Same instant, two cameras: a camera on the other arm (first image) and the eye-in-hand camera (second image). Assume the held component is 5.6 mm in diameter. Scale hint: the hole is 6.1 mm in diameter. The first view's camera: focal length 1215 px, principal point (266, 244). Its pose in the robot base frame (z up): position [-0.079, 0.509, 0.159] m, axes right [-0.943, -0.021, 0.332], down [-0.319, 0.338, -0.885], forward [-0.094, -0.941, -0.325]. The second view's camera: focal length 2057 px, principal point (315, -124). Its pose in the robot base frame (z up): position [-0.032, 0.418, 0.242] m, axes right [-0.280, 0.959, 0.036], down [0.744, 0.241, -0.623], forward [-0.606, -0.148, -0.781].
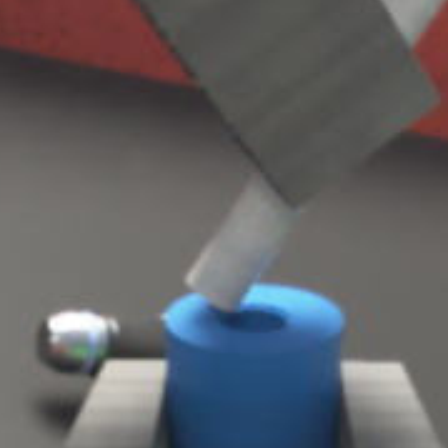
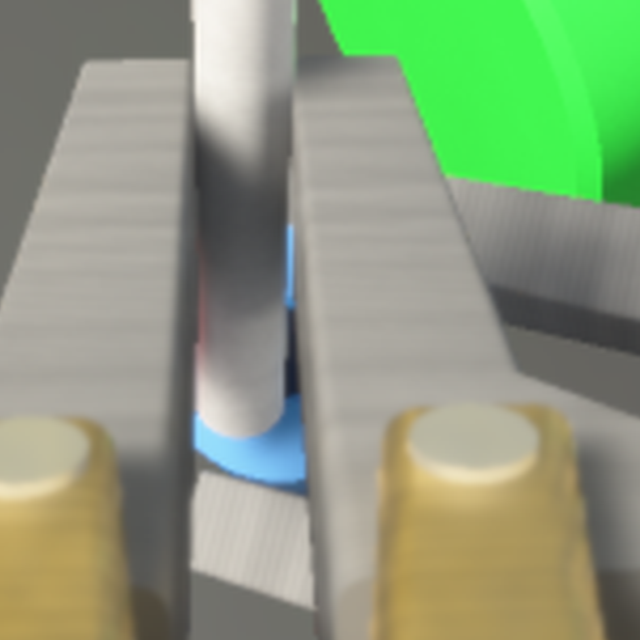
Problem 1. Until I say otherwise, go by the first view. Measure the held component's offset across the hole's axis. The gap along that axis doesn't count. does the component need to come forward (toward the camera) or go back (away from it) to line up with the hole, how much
forward, 1.7 mm
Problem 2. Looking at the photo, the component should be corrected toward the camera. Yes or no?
Yes
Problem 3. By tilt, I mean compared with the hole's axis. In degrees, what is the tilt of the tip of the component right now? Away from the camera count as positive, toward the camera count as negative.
-3°
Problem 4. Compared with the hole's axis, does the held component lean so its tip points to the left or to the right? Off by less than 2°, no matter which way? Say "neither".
left
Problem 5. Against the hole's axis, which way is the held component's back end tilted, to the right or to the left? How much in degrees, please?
right, 32°
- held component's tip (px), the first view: (211, 294)
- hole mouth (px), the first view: (254, 317)
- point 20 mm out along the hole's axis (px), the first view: (256, 108)
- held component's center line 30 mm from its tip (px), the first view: (390, 25)
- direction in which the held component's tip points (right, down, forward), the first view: [-0.54, 0.81, 0.23]
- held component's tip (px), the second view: (240, 402)
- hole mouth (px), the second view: (282, 350)
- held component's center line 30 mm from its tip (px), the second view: (244, 62)
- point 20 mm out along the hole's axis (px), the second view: (253, 302)
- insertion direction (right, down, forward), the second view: [0.07, 0.35, 0.93]
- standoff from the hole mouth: 0.17 cm
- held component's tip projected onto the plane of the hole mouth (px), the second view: (242, 405)
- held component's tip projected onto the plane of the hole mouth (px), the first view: (211, 310)
